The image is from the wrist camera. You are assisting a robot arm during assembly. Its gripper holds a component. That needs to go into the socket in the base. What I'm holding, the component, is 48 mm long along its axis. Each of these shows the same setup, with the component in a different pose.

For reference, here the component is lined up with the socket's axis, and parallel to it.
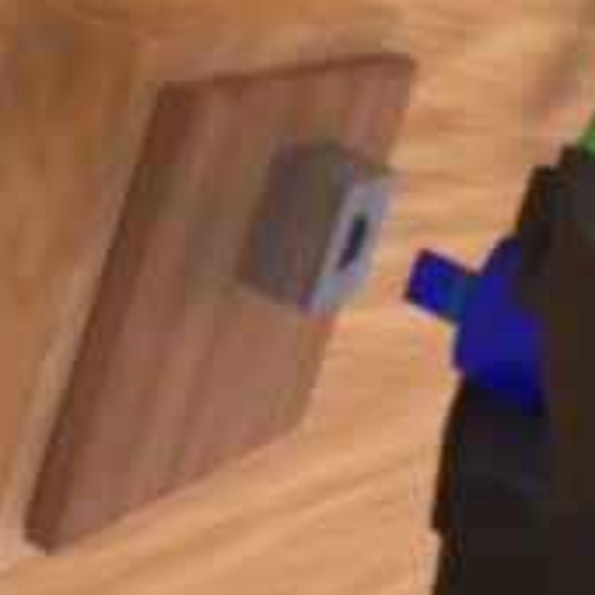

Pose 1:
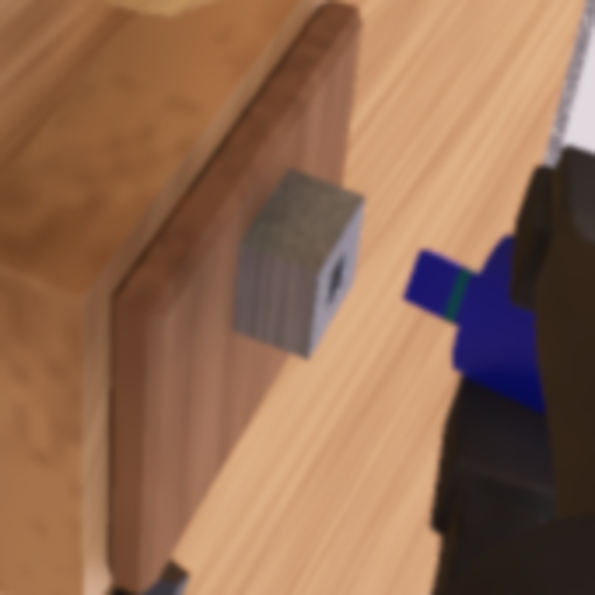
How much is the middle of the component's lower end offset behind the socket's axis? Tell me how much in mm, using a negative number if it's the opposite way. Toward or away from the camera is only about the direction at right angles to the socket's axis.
-5.1
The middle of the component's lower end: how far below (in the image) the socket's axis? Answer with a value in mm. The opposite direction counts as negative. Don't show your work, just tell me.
-2.8
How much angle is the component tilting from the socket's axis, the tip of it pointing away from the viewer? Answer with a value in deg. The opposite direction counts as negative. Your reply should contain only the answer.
9

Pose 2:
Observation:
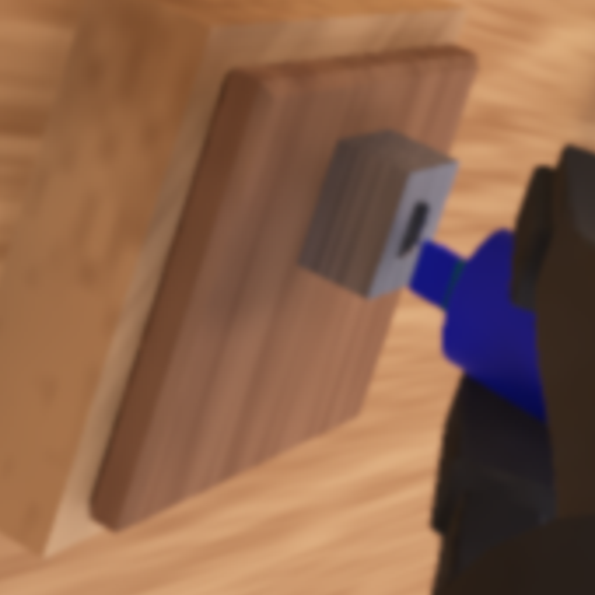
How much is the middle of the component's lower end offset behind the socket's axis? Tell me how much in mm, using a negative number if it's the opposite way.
-0.1
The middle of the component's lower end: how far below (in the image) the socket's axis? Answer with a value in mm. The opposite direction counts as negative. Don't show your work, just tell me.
2.1
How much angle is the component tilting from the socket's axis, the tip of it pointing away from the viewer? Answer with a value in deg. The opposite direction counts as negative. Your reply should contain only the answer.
13

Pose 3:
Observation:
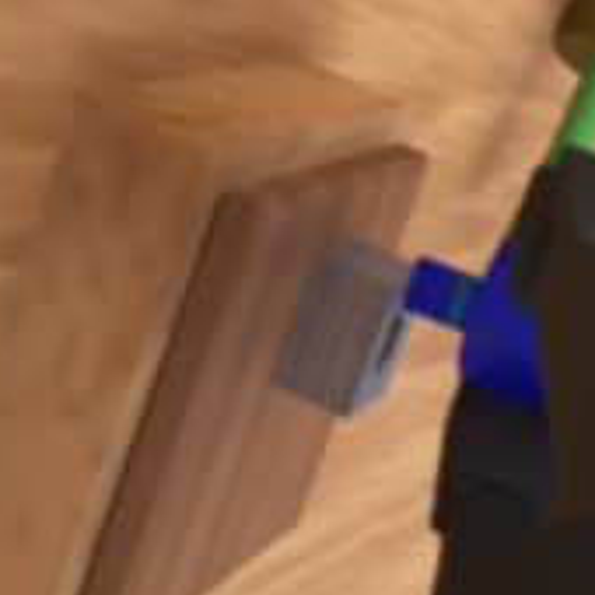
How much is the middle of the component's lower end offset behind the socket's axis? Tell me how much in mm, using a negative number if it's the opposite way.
-2.3
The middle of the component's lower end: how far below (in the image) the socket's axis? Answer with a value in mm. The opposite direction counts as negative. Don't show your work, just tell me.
-5.4
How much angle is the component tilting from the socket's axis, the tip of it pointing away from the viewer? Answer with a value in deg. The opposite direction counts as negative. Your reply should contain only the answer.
1

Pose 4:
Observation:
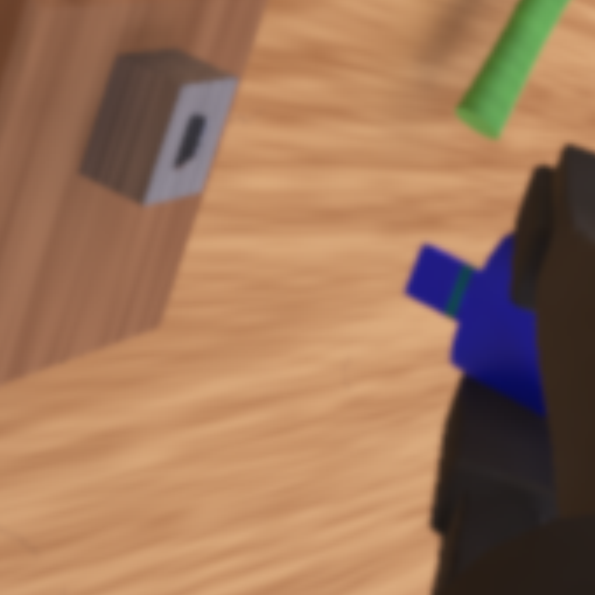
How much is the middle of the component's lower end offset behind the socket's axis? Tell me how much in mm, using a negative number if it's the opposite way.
-4.3
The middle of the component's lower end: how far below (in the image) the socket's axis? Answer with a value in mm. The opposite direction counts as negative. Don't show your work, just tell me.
1.1
